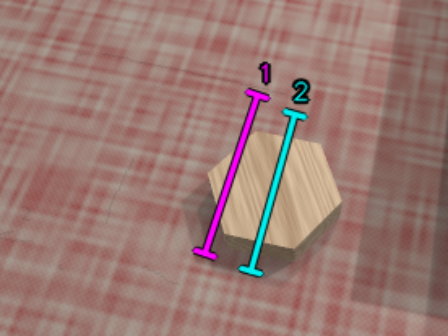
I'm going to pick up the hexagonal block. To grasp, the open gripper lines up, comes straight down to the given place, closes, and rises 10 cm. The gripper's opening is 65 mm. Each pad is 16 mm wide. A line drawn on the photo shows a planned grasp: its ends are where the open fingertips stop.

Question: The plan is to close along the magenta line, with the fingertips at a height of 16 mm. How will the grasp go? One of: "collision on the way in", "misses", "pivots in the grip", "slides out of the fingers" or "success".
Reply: misses
